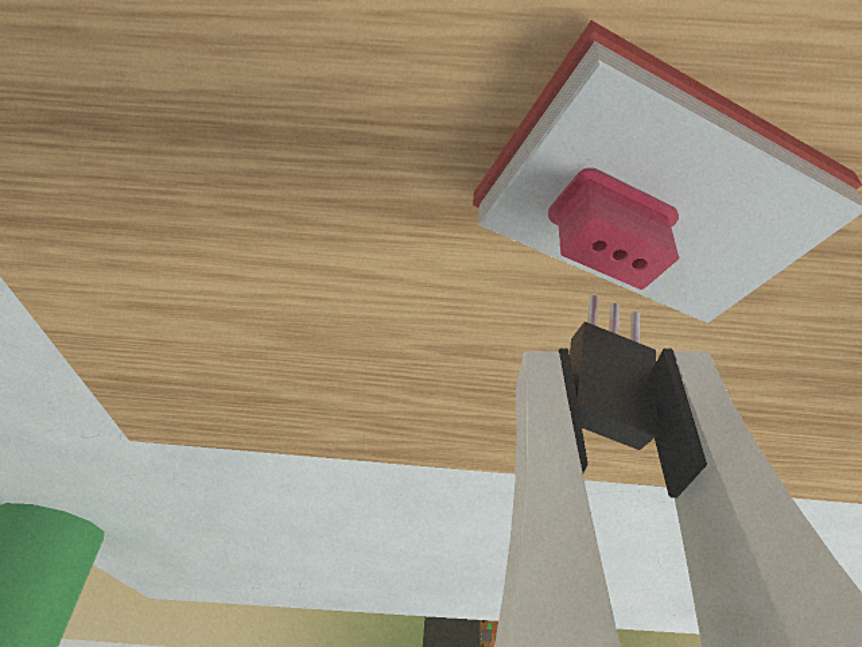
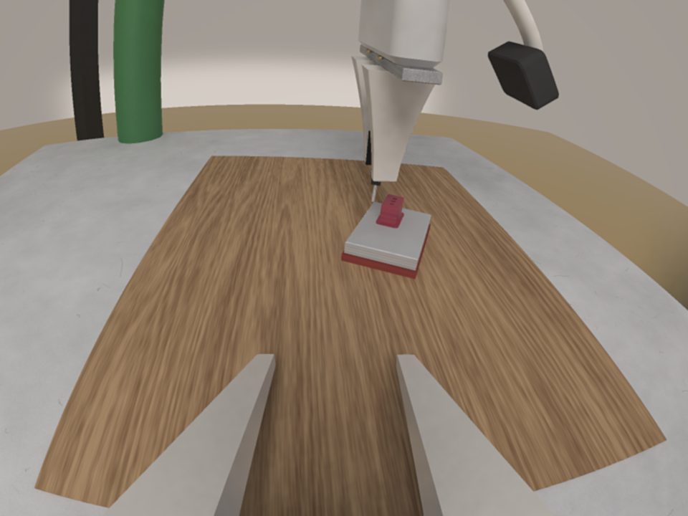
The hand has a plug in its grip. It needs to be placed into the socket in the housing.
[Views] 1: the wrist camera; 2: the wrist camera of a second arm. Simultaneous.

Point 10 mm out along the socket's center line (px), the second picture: (395, 187)
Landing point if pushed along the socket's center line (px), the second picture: (373, 201)
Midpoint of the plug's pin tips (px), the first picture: (614, 306)
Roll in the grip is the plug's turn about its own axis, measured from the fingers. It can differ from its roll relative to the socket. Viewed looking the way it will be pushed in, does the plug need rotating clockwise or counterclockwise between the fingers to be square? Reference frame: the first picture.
counterclockwise
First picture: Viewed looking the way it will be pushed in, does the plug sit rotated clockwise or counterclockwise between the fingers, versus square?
clockwise
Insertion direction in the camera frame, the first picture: [0.08, -0.77, 0.63]
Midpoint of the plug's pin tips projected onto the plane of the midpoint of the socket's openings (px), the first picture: (614, 302)
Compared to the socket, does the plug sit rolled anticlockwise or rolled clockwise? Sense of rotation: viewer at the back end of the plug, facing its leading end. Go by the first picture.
Anticlockwise
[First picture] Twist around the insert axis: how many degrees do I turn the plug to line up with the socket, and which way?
9°, clockwise
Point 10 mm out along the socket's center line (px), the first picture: (625, 291)
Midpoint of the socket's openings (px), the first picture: (619, 255)
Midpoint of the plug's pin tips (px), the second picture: (373, 199)
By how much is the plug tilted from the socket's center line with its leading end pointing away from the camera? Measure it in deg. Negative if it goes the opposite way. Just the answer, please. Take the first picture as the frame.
7
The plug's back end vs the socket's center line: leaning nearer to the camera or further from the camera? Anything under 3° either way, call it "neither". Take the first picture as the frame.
Nearer
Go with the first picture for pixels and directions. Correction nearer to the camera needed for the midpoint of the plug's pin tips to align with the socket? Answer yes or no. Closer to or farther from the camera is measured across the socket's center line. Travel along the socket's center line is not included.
Yes
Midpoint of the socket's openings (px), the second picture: (393, 200)
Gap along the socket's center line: 1.2 mm
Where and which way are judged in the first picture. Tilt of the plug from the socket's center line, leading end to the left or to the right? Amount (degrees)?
7° right
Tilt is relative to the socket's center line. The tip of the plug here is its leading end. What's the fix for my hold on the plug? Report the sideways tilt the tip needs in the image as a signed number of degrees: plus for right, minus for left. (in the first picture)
-7°
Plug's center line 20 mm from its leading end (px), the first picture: (611, 374)
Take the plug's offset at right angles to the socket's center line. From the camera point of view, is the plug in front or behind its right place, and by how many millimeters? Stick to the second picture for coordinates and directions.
In front, 6.1 mm
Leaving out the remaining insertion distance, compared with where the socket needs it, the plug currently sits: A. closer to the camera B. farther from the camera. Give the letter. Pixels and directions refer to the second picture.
A
